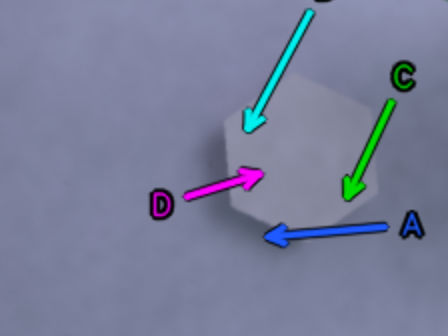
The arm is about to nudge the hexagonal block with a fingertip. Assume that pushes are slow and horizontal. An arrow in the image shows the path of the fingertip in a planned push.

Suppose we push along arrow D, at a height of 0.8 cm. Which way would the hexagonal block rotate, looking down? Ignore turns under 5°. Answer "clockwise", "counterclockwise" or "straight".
straight
